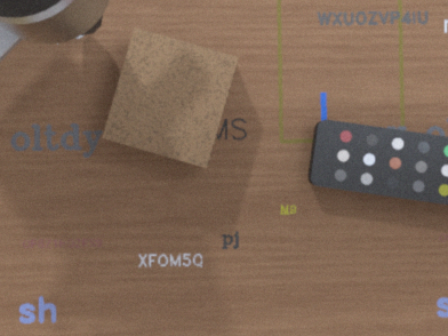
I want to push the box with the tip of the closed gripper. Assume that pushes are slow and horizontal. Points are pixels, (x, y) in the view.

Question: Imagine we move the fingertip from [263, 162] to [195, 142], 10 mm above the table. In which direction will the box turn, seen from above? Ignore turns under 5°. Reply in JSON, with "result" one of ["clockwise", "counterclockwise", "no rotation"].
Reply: {"result": "clockwise"}
